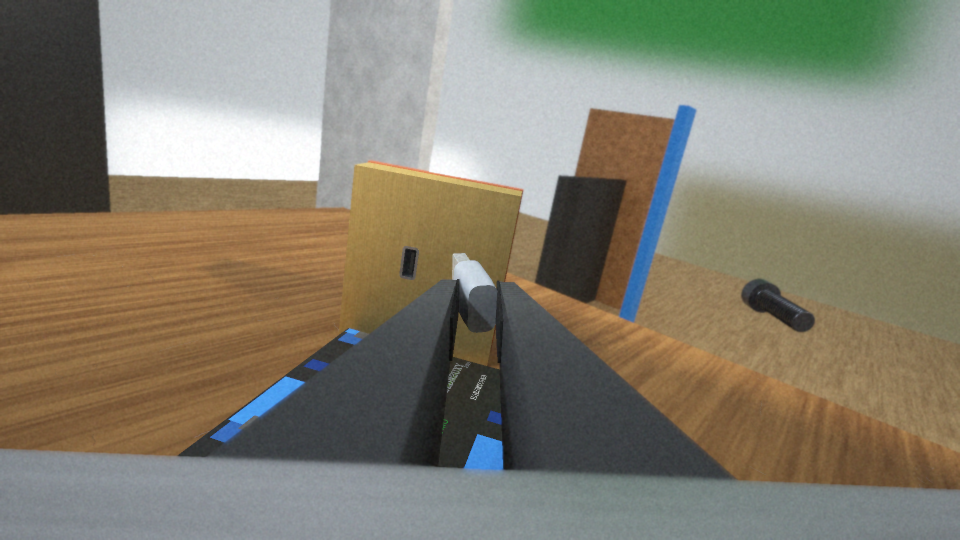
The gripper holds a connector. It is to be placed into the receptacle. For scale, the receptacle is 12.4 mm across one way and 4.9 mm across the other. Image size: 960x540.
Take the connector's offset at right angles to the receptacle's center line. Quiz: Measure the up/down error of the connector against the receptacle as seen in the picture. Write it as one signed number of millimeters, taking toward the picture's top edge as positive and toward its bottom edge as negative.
+7.8 mm

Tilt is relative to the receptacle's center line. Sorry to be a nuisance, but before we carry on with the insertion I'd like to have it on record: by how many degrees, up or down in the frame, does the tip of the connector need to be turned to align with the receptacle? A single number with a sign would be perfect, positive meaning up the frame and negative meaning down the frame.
-7°

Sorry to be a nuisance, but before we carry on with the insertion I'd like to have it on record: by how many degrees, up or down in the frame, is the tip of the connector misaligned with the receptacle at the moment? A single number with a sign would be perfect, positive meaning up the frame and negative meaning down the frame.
+7°

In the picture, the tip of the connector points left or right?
left

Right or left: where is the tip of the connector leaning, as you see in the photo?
left

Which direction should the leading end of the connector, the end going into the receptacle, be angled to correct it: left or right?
right

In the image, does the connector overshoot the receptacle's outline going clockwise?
No.

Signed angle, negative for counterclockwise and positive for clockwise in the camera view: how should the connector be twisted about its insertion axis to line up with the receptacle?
8°

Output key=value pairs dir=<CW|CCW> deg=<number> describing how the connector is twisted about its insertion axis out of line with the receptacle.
dir=CCW deg=8

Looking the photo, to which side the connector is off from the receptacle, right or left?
Right

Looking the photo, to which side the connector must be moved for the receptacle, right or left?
Left
